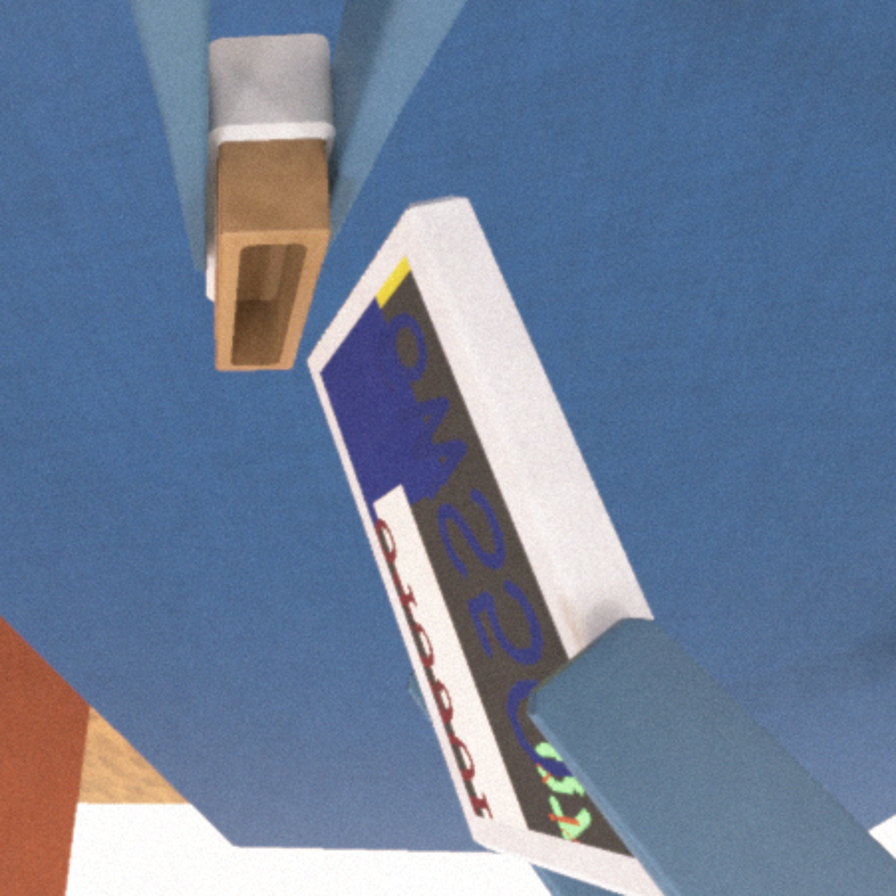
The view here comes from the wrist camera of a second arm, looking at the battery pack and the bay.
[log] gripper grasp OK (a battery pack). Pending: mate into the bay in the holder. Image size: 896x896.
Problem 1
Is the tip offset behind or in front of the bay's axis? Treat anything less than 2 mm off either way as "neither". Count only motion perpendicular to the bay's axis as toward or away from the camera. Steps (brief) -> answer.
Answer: Tip at (370, 285), bay at (263, 314)
Gap along the axis ≈ 3.5 mm
Pushed straight in, it lands at (368, 263)
Its miss has a component of 40.0 px toward the viewer
Scale that way ≈ 3.02 px/mm
Offset = 40.0 / 3.02 = 13.2 mm
Final answer: in front

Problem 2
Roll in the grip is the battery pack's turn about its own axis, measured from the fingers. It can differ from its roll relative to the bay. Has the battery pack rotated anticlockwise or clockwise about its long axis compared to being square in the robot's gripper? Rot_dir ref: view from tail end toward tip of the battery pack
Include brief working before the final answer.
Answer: Across its tip, its midline runs from (352, 289) to (388, 282)
Square in the fingers, that would run from (351, 291) to (389, 280)
So it's rolled about 10° clockwise
Final answer: clockwise

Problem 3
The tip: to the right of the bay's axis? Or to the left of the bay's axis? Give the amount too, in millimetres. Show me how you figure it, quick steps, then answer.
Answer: Tip at (370, 285), bay at (263, 314)
Gap along the axis ≈ 3.5 mm
Pushed straight in, it lands at (368, 263)
Its miss has a component of 108.2 px to the right
Scale that way ≈ 6.72 px/mm
Offset = 108.2 / 6.72 = 16.1 mm
Final answer: right, 16.1 mm

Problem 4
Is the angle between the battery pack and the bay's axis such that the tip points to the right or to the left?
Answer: left

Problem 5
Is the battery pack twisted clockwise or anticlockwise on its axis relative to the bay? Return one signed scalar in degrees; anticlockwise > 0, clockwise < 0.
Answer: -9
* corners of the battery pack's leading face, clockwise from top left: (409, 202), (452, 194), (343, 344), (312, 350)
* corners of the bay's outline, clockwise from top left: (240, 245), (308, 243), (279, 364), (230, 365)
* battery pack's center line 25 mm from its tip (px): (433, 449)
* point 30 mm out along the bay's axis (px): (270, 495)
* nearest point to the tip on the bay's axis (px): (263, 334)
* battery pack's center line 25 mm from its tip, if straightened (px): (384, 456)
